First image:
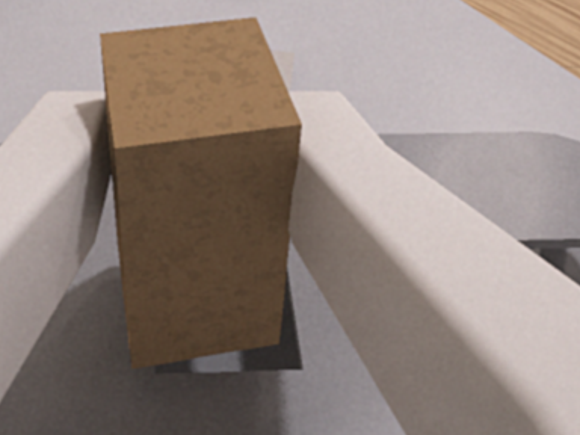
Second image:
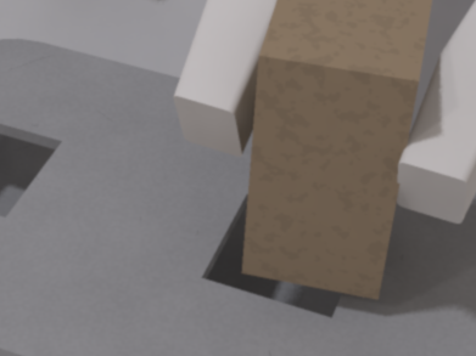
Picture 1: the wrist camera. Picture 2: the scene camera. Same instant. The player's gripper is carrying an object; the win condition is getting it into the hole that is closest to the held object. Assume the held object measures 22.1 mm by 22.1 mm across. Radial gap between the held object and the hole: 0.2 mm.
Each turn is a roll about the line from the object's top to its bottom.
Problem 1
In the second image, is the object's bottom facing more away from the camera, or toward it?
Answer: Away
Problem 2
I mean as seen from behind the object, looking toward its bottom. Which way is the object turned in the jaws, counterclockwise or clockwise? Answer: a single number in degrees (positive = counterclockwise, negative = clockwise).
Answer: +10
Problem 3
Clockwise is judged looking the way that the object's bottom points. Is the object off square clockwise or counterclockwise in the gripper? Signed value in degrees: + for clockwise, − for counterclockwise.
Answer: -10
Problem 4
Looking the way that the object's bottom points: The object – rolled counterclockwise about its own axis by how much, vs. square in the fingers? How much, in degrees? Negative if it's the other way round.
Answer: +10
